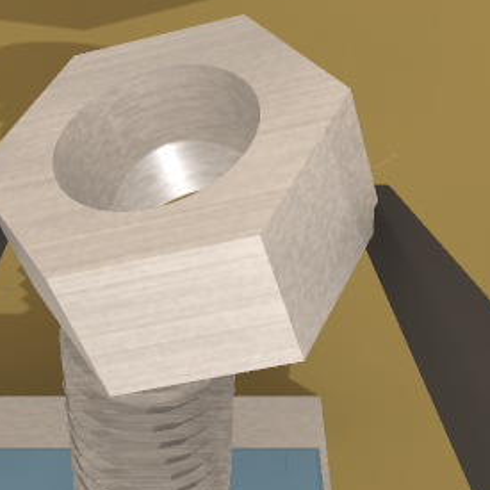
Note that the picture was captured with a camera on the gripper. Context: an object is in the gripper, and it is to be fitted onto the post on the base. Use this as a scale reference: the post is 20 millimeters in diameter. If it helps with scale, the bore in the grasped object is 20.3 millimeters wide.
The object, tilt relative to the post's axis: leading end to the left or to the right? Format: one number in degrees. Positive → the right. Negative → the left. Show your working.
Leading end at (204,255)
10 mm back along its center line: (176,186)
If it were straight, that would be at (205,183)
The difference has a component of 29.0 px to the left
At about 10.3 px/mm, that's 29.0 / 10.3 = 2.8 mm
Its back end leans asin(2.8 / 10) = 16° that way, so its leading end points to the right
=> 16
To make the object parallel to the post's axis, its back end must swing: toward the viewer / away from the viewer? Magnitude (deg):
0°
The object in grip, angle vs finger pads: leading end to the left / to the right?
right
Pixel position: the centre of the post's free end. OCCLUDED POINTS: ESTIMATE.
(147,326)
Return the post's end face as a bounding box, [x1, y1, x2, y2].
[64, 267, 229, 392]
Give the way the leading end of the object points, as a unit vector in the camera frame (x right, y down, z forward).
[0.28, 0.72, 0.64]
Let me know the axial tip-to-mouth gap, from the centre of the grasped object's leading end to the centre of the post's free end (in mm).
11.3 mm
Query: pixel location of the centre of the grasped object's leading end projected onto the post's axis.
(144,254)
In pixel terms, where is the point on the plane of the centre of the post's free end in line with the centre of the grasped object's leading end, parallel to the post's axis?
(203,328)
